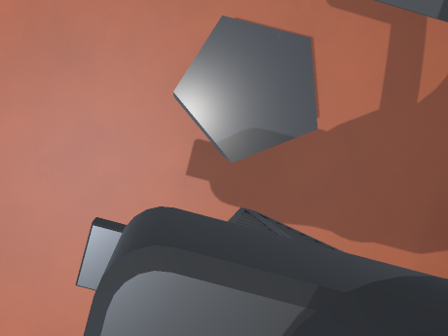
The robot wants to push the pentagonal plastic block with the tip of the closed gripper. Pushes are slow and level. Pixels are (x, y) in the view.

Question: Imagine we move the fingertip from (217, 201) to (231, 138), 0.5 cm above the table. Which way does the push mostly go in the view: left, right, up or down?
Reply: up

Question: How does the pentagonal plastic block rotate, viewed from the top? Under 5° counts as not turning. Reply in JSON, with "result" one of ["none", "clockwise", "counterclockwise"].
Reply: {"result": "none"}
